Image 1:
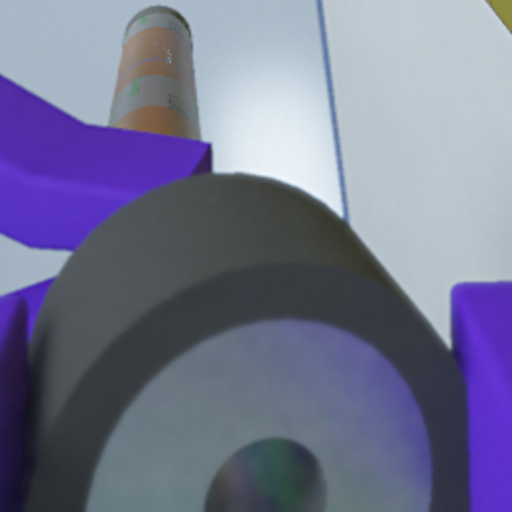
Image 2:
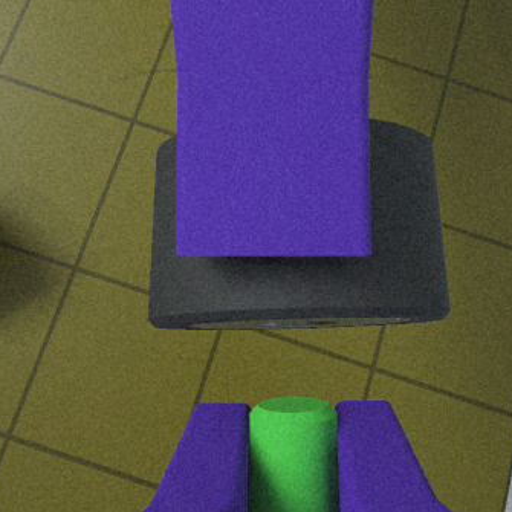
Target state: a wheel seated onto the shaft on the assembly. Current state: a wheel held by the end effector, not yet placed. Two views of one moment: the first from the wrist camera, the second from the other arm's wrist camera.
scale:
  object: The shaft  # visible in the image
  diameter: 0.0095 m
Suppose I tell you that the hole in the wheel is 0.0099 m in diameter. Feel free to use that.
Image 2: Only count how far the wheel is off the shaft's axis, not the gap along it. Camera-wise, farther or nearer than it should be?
Farther
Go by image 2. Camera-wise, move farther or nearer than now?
Nearer
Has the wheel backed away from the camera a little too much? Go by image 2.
Yes
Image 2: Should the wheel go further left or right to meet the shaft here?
left
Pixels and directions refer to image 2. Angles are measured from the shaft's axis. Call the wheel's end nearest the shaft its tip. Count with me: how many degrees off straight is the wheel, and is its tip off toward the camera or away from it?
9 degrees, toward the camera.
